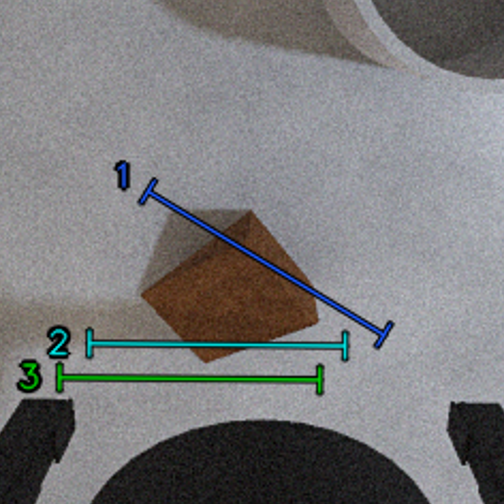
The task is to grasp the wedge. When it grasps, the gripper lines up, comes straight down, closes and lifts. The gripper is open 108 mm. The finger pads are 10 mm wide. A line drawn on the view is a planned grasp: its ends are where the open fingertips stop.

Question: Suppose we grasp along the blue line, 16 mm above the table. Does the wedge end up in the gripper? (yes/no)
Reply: yes
